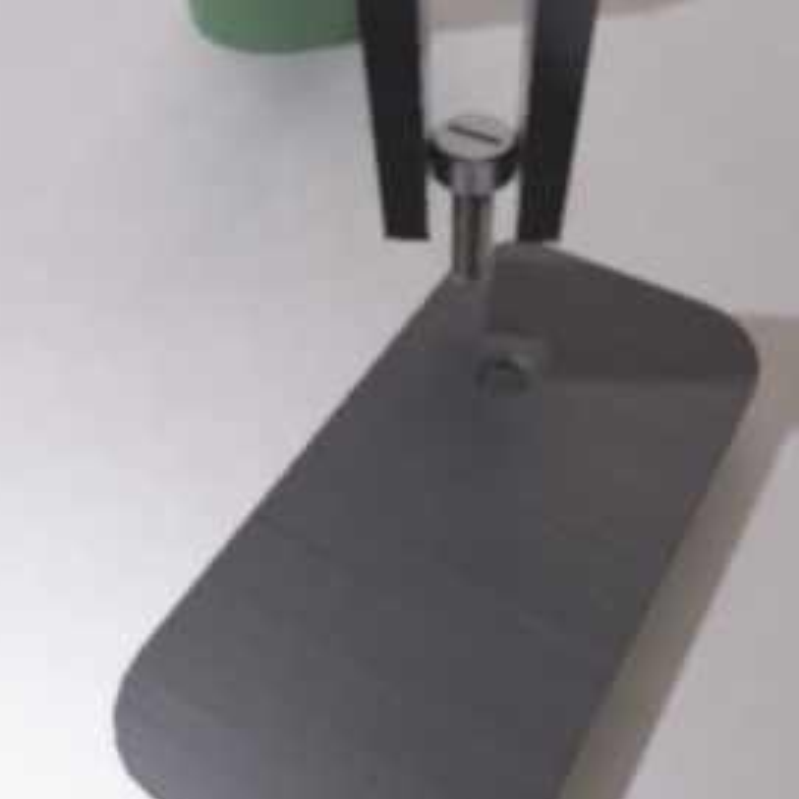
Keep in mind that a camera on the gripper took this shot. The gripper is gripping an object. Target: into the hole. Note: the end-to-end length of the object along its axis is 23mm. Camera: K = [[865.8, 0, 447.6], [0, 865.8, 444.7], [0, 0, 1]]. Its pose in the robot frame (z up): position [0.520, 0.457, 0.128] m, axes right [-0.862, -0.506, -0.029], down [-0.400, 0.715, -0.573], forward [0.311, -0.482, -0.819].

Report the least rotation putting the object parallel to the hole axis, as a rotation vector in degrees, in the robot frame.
[-4, 0, 0]
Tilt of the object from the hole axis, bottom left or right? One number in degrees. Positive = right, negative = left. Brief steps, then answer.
Bottom at (471, 272)
20 mm back along its center line: (473, 155)
If it were straight, that would be at (469, 160)
The difference has a component of 3.9 px right
At about 7.59 px/mm, that's 3.9 / 7.59 = 0.5 mm
Its upper end leans asin(0.5 / 20) = 1° that way, so its bottom points left
Answer: -1
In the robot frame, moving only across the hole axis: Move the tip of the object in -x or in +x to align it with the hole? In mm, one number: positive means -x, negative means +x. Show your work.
Move right ≈ 5.2 mm, along [-0.88, -0.48, 0.00]
Move away from the camera ≈ -13.3 mm, along [0.48, -0.88, 0.00]
x: 5.2 × -0.88 + -13.3 × 0.48 = -11.0 mm
Answer: 11.0
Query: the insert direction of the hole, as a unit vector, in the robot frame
[0.00, 0.00, -1.00]
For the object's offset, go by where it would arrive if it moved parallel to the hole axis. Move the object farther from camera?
No
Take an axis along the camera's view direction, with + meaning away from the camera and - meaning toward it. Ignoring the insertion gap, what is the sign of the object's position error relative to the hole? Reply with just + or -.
+
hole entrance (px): (504, 372)
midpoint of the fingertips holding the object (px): (473, 196)
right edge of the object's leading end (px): (490, 273)
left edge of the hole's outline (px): (482, 372)
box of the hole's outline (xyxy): [482, 355, 526, 390]
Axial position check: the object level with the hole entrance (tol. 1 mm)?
no
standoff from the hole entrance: 7.4 mm
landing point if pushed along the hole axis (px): (471, 307)
